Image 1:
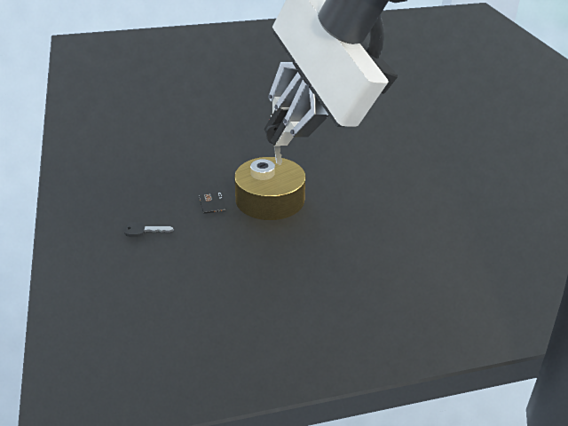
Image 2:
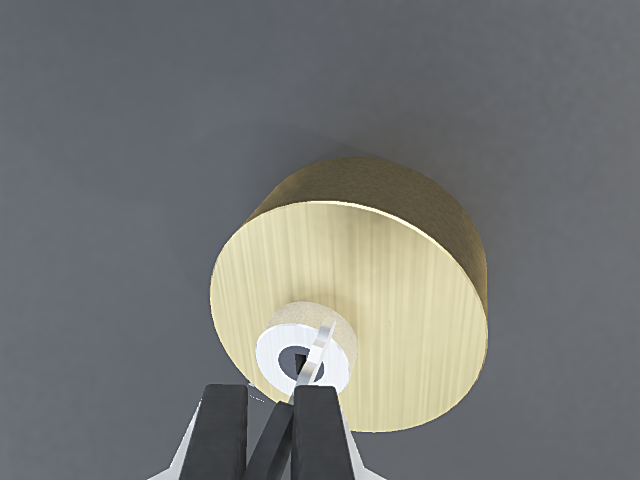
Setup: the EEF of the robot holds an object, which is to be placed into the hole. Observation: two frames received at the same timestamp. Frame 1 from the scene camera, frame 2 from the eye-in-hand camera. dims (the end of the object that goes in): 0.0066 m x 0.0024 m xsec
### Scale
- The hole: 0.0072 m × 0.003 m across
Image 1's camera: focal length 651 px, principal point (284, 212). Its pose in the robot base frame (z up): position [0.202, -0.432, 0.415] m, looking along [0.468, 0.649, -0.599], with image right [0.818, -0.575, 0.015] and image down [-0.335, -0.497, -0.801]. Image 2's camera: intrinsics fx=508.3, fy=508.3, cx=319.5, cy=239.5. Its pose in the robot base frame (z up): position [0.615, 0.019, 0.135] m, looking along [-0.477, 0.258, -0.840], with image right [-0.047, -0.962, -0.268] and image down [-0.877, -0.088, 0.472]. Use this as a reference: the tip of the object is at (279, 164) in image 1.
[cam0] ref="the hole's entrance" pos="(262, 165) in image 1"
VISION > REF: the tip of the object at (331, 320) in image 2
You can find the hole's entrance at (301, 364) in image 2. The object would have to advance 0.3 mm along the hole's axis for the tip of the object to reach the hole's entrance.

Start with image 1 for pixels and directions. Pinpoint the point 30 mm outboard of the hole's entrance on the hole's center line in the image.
(262, 141)

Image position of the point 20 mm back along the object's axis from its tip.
(277, 148)

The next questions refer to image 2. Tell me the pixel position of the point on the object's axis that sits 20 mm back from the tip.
(303, 385)

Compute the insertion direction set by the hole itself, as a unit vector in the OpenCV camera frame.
[0.27, -0.47, 0.84]

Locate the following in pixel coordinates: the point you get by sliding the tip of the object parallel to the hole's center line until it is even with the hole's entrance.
(331, 319)

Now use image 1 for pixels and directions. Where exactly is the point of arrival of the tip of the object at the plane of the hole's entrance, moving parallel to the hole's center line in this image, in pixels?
(279, 164)

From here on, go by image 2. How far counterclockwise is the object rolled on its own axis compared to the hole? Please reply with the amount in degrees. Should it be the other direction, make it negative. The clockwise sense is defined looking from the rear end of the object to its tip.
-12

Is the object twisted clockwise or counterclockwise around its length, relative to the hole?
clockwise

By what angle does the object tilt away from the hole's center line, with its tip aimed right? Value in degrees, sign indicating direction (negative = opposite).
0

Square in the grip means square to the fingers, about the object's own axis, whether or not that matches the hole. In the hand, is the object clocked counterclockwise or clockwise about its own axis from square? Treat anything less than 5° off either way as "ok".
ok

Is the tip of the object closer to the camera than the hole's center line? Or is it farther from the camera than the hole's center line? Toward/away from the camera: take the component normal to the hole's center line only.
closer

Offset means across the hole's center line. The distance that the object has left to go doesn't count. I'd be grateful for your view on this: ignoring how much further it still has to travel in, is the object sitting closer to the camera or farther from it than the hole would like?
closer

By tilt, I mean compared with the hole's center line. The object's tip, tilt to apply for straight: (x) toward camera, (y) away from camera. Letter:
y

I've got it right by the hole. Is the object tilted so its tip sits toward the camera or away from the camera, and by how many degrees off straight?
Tip toward the camera, 7°

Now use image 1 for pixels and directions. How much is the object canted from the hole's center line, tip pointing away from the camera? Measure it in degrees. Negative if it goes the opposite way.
+1

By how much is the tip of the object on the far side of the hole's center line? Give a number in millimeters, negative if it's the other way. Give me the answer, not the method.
+1.8

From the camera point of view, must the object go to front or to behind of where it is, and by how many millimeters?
To front, 1.8 mm
